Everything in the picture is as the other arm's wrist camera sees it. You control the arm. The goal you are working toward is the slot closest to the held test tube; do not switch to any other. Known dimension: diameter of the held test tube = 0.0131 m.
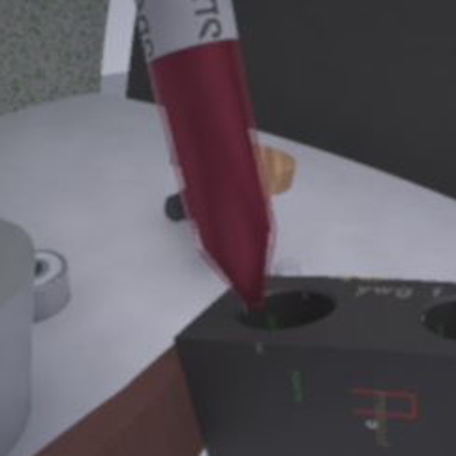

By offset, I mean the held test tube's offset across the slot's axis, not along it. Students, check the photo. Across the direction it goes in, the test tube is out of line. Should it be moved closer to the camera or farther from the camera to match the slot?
Farther
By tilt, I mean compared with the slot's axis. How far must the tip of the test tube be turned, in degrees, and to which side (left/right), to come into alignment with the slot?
7 degrees, left
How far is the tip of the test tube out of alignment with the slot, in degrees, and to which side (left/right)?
7 degrees, right
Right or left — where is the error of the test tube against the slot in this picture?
Left
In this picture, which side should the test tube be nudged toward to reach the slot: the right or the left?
It should be nudged toward the right.
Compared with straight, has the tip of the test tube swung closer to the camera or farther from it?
farther
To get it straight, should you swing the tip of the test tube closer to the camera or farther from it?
closer
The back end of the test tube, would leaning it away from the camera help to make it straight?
Yes
